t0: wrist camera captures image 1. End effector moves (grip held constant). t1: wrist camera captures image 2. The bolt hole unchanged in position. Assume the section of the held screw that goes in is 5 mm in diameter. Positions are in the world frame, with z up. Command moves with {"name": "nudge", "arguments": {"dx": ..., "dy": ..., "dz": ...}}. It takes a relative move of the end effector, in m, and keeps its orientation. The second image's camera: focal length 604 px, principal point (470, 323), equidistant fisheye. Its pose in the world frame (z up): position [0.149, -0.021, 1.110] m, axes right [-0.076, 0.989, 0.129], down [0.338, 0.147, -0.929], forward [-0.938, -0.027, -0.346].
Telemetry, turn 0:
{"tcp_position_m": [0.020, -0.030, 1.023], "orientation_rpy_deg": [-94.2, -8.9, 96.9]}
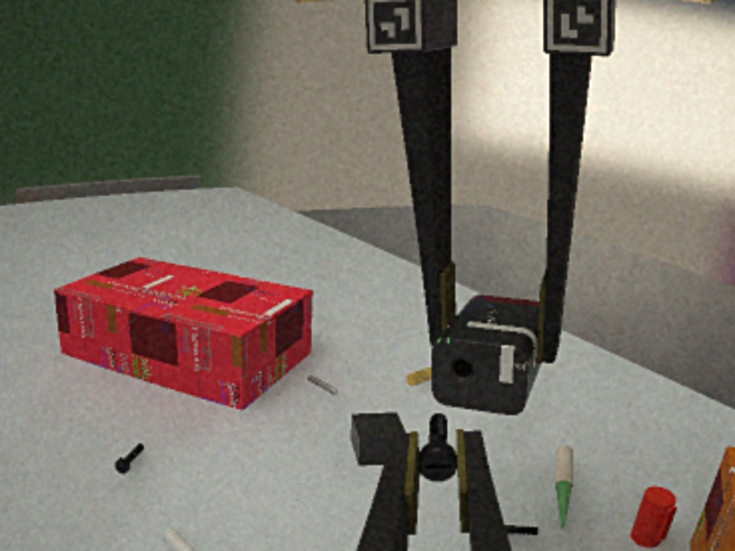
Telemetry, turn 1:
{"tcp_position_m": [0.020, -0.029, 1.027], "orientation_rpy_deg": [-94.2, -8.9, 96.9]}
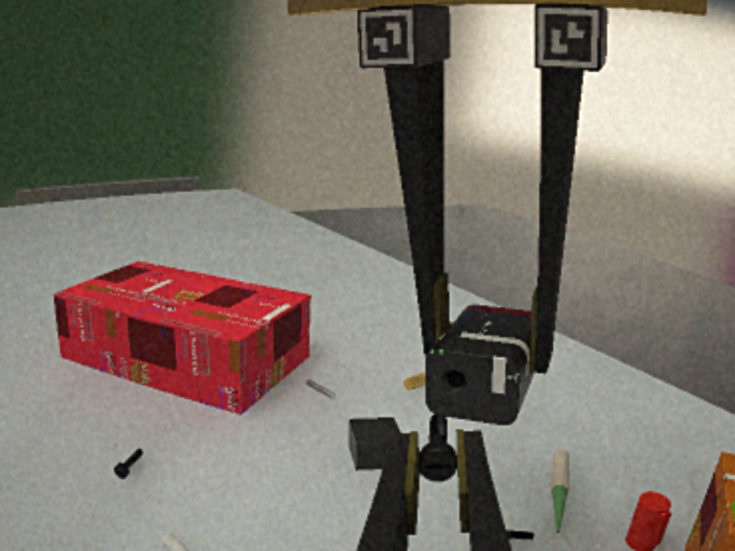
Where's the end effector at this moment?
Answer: [0.020, -0.029, 1.027]
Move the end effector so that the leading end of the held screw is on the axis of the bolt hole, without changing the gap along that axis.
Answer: {"name": "nudge", "arguments": {"dx": 0.000, "dy": -0.002, "dz": 0.000}}
